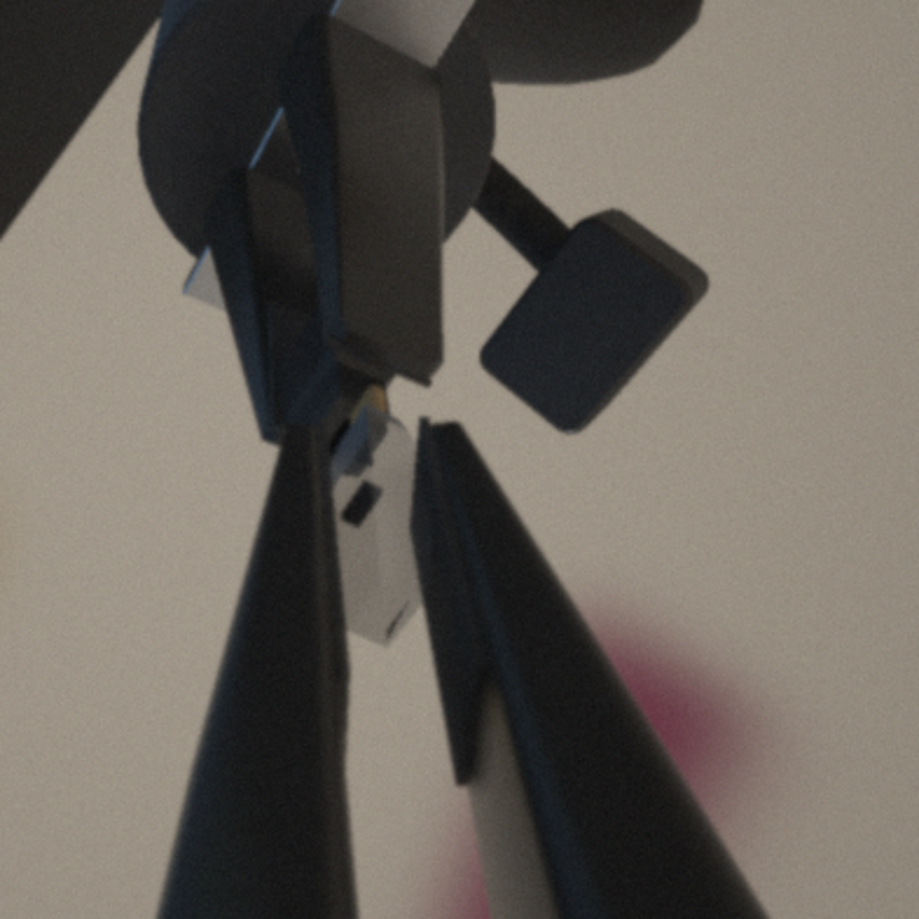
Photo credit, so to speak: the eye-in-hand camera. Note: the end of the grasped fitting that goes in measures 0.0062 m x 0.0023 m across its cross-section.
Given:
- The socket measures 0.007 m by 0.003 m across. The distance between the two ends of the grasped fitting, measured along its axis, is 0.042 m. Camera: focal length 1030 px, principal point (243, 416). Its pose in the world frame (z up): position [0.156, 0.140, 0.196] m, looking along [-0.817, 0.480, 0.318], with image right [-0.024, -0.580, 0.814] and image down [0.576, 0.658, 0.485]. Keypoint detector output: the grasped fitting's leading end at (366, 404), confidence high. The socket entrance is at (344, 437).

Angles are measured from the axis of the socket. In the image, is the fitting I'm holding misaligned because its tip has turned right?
Yes
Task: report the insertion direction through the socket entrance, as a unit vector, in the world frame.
[-1.00, -0.01, -0.03]
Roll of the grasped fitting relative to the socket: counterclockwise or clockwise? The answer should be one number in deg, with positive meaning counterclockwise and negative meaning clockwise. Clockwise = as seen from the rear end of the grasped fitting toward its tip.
0
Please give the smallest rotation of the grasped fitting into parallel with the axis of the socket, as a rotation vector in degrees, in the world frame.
[0, -7, 4]
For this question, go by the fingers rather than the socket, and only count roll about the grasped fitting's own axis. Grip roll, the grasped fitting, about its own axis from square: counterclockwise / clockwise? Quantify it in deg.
clockwise, 29°
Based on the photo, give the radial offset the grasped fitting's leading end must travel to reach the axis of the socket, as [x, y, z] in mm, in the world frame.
[-0.1, 6.2, 1.2]
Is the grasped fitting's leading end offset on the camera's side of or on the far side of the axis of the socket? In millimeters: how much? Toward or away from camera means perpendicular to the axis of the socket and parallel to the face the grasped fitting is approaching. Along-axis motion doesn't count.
camera's side, 5 mm
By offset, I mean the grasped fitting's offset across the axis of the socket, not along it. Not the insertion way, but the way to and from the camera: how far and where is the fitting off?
5 mm too close to the camera
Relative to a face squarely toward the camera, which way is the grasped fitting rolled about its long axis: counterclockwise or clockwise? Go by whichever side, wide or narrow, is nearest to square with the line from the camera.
clockwise
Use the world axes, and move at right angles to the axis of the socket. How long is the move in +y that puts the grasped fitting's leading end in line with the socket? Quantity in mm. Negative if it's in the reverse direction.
+6
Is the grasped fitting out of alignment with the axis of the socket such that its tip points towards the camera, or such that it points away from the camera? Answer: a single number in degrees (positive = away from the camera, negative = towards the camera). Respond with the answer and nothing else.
+8
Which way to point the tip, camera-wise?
Toward the camera.
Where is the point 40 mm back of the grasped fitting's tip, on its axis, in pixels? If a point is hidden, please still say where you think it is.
(383, 603)
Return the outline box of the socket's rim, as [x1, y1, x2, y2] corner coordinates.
[325, 417, 362, 456]
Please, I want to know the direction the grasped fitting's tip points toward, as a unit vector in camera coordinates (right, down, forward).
[0.07, -0.49, 0.87]
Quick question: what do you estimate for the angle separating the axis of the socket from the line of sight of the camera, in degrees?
38°
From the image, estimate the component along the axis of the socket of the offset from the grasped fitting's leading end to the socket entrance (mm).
0 mm
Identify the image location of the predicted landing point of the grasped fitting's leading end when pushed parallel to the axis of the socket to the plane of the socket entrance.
(366, 402)
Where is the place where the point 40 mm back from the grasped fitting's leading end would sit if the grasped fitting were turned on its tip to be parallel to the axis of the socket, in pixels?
(403, 642)
